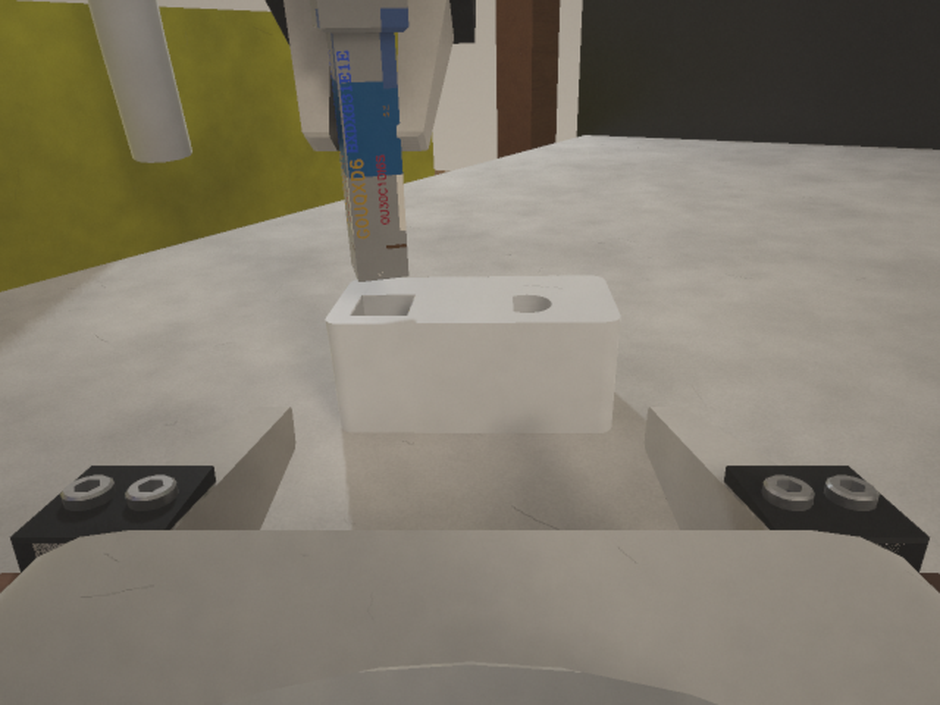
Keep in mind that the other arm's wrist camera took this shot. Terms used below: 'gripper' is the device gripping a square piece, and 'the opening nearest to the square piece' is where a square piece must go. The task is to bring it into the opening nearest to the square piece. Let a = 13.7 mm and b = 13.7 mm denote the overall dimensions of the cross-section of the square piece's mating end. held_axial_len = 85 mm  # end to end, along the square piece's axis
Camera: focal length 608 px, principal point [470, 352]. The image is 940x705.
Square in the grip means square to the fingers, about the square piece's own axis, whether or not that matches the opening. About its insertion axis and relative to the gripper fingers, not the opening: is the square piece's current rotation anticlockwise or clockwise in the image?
anticlockwise
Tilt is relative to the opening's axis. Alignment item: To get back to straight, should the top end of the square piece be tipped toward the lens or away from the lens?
The top end should be tipped 4.2° away from the lens.
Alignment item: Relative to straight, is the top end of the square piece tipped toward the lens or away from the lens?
The top end is tipped 4.2° toward the lens.
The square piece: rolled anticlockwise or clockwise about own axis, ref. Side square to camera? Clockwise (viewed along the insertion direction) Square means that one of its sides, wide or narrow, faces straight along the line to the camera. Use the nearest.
Anticlockwise
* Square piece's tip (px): [379, 270]
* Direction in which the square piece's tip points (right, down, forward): [0.00, 0.87, 0.50]
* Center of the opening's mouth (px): [383, 304]
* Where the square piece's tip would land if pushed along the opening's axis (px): [383, 304]
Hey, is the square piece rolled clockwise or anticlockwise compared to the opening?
Anticlockwise
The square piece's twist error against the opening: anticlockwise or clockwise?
The twist error is anticlockwise.
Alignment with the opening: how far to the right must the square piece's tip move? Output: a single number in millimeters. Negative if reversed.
0
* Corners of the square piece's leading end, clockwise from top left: [351, 264], [398, 259], [409, 276], [358, 283]
